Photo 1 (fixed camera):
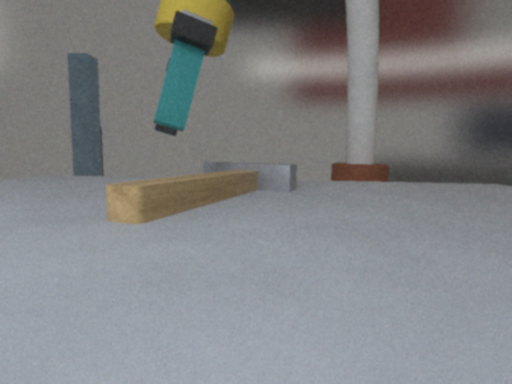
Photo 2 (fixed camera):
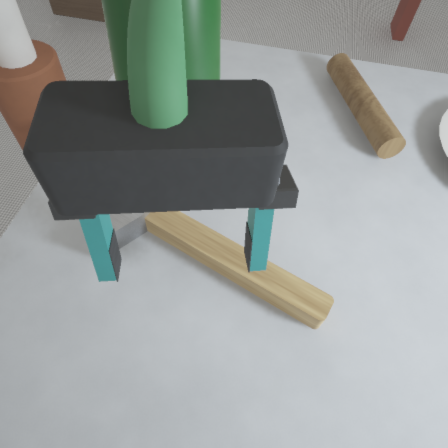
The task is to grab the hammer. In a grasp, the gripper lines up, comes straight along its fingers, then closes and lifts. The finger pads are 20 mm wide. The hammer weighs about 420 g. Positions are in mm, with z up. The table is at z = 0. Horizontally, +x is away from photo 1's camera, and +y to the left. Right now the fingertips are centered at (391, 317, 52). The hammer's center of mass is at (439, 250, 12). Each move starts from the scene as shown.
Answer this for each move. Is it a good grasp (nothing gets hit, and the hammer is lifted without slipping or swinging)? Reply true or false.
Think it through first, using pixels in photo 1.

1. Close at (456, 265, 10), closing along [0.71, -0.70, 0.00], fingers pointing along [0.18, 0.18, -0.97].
Open fingertips: (202, 179) and (263, 175)
Their height above the table: 10 mm
Way in: clear.
The fingers overlap it by 18 mm from their tips.
Width at the pads: 31 mm
Once gripped, the pads press on it about 10° from head-on.
Weight: about 420 g
Center of mass: (250, 177)
The pads can hold that.
Answer: true

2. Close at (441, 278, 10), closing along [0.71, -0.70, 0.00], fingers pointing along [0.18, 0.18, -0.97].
Open fingertips: (185, 181) and (252, 177)
Their height above the table: 10 mm
Way in: clear.
The fingers overlap it by 19 mm from their tips.
Width at the pads: 30 mm
Once gripped, the pads press on it about 10° from head-on.
Weight: about 420 g
Center of mass: (250, 177)
The pads can hold that.
Answer: true

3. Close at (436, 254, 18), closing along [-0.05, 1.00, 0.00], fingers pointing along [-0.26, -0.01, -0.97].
Open fingertips: (202, 170) and (289, 171)
Their height above the table: 18 mm
Way in: a finger hits the hammer at (288, 164).
Answer: false

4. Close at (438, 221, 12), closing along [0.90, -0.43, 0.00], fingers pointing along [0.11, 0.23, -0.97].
Open fingertips: (262, 180) and (294, 175)
Their height above the table: 12 mm
Way in: clear.
The fingers overlap it by 16 mm from their tips.
Width at the pads: 26 mm
Once gripped, the pads press on it head-on.
Weight: about 420 g
Center of mass: (250, 177)
The pads can hold that.
Answer: true

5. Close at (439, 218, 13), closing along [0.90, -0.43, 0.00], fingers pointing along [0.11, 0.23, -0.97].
Open fingertips: (266, 180) and (297, 174)
Their height above the table: 13 mm
Way in: clear.
The fingers overlap it by 15 mm from their tips.
Width at the pads: 26 mm
Once gripped, the pads press on it head-on.
Weight: about 420 g
Center of mass: (250, 177)
The pads can hold that.
Answer: true
